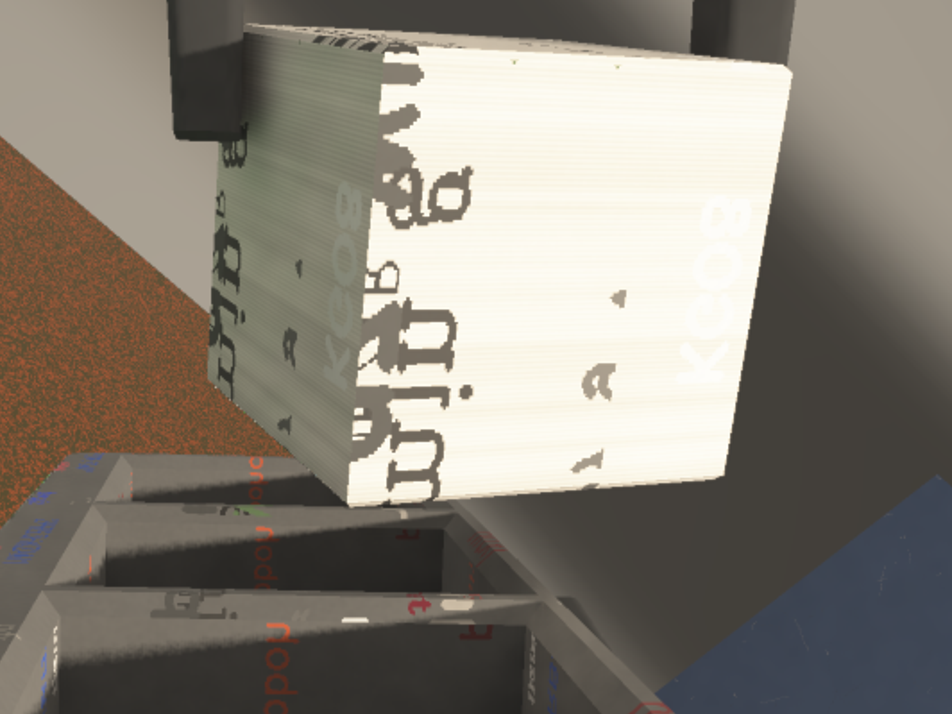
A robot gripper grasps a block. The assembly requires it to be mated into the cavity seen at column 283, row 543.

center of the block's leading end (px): (445, 429)
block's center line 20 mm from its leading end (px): (463, 254)
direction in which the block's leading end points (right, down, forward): [-0.06, 0.95, 0.31]
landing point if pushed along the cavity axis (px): (440, 549)
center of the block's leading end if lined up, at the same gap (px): (286, 423)
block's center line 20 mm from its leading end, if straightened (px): (453, 251)
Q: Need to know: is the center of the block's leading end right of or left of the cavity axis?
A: right
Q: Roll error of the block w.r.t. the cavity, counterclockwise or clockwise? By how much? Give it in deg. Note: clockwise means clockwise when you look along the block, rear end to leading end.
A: 19 degrees counterclockwise
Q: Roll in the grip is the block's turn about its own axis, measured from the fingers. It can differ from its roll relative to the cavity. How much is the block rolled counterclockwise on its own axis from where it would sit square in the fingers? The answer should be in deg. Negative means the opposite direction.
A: +19
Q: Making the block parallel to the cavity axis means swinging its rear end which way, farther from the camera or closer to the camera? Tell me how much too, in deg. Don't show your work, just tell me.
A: 11 degrees farther
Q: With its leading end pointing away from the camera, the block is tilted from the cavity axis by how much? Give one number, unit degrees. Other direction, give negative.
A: +11
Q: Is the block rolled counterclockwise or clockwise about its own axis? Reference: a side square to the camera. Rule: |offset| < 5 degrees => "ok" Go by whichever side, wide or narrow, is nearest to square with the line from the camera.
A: counterclockwise
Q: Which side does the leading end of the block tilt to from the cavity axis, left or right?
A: left
